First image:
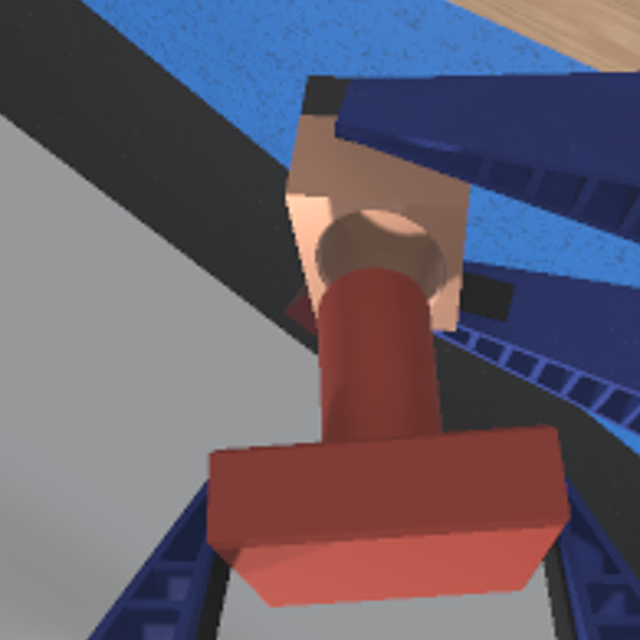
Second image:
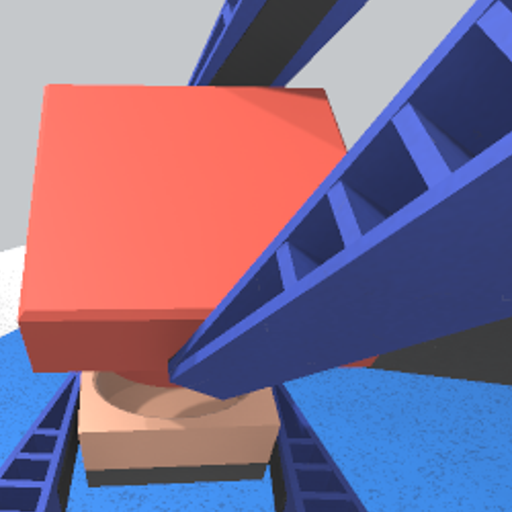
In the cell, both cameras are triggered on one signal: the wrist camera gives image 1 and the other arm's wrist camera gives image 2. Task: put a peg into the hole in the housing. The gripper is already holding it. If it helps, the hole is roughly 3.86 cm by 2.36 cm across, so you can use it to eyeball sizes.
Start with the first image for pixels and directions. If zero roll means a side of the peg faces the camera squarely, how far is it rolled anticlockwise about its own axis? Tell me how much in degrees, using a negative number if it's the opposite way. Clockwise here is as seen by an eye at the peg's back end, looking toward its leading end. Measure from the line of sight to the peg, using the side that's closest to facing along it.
+1
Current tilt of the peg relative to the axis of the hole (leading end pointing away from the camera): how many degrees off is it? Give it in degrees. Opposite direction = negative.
+3
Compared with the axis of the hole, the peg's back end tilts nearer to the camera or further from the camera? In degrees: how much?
3 deg nearer
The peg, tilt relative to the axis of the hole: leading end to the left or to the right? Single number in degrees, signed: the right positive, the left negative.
-11
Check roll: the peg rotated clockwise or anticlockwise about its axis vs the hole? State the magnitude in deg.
0 deg
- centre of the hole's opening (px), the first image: [381, 271]
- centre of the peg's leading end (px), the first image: [374, 319]
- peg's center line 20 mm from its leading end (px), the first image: [380, 417]
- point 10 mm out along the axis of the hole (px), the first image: [374, 317]
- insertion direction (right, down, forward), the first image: [0.13, -0.93, 0.33]
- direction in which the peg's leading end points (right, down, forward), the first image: [-0.05, -0.93, 0.37]
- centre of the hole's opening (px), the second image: [174, 376]
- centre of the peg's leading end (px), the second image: [175, 347]
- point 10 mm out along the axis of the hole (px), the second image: [176, 348]
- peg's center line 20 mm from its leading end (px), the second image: [183, 293]
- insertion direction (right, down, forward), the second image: [0.00, 0.68, 0.73]
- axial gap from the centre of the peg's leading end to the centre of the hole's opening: 10 mm
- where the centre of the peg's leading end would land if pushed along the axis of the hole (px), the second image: [174, 375]
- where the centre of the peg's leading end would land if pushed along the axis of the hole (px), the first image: [380, 271]
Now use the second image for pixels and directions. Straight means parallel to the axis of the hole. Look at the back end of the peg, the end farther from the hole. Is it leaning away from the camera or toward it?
Toward it
